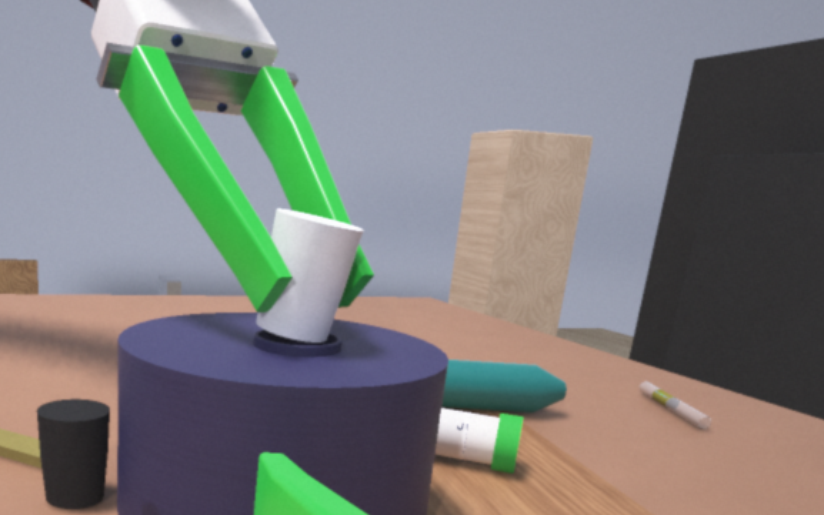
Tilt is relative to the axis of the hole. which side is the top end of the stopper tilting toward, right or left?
right

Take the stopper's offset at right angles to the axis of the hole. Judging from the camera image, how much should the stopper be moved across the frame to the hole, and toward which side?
2.7 mm toward the right

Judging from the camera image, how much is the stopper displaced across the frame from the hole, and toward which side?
2.7 mm toward the left

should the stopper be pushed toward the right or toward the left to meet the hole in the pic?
toward the right
